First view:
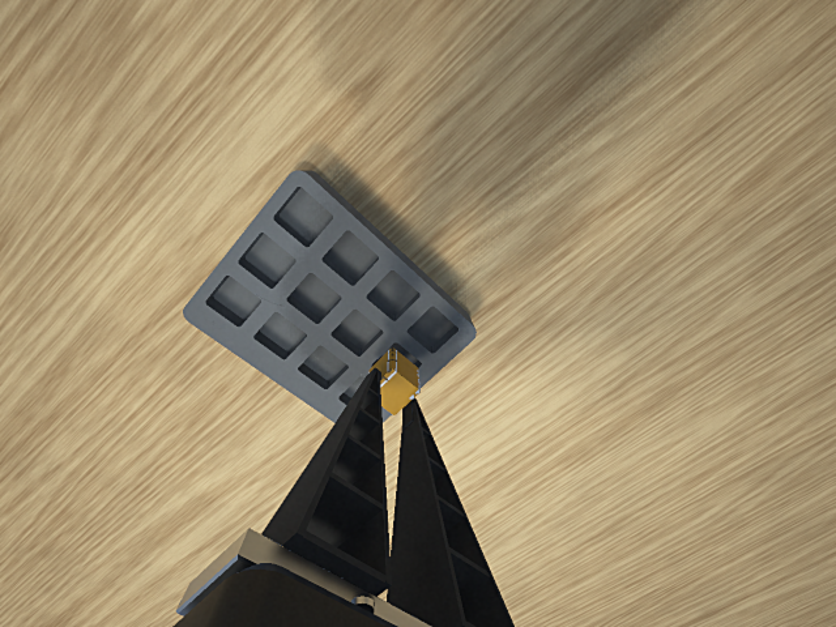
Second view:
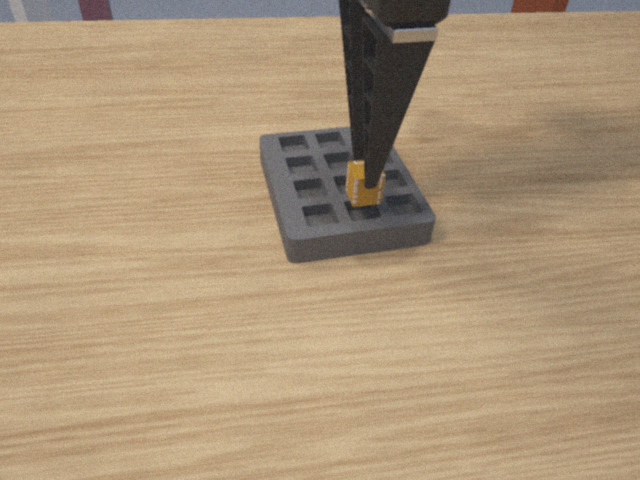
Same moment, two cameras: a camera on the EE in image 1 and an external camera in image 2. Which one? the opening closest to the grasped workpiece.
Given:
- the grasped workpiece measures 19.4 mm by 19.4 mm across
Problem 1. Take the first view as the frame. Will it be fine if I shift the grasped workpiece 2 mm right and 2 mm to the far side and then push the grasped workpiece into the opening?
Yes. It's already straight, so go ahead.

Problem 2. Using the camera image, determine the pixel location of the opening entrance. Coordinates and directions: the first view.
(396, 365)

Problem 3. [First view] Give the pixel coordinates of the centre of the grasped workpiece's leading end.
(393, 369)

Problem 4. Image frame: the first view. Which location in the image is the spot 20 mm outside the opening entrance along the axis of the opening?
(396, 384)

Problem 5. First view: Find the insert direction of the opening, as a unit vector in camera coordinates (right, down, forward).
[-0.05, -0.37, 0.93]

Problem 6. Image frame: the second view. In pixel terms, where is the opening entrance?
(362, 209)

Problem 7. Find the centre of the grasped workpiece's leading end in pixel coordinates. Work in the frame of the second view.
(363, 196)

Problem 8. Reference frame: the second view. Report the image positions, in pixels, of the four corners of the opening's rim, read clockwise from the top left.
(343, 201), (372, 197), (382, 217), (351, 221)

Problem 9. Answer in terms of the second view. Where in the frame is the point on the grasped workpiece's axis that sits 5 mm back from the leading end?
(363, 190)

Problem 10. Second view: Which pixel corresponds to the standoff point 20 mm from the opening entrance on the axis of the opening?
(365, 185)

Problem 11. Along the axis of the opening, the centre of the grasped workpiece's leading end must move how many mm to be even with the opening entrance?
9 mm

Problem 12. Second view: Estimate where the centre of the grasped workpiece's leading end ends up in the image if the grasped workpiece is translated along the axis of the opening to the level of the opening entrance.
(362, 206)

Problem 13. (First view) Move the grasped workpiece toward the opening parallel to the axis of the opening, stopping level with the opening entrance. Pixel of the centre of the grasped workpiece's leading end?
(393, 361)
